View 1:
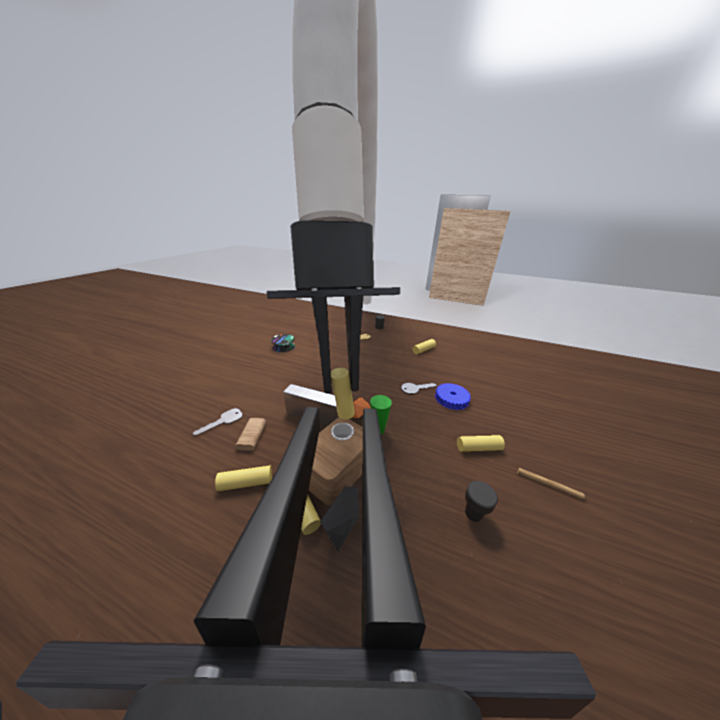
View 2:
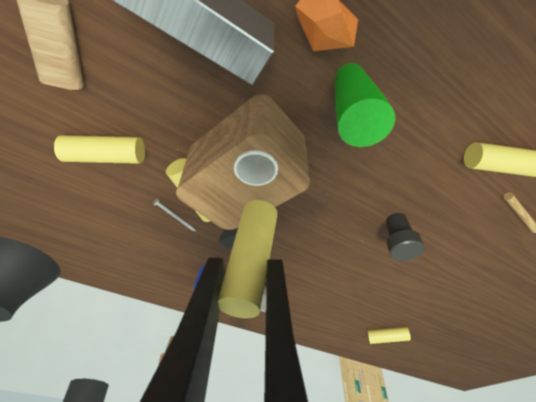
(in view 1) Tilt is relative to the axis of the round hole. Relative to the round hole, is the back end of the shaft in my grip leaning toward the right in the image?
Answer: No

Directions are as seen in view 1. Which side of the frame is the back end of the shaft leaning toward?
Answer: Left

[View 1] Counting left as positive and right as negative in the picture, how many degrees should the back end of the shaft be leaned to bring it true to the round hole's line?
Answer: -7.8°

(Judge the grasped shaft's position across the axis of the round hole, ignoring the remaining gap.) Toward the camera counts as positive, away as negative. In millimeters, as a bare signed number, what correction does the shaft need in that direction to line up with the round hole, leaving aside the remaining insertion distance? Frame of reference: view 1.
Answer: -3.0

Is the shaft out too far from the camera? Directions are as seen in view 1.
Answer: No

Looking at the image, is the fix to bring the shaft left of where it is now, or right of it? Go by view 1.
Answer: The fix is to bring it left.

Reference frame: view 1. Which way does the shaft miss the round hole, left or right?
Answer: right

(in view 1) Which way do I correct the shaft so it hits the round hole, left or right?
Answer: left
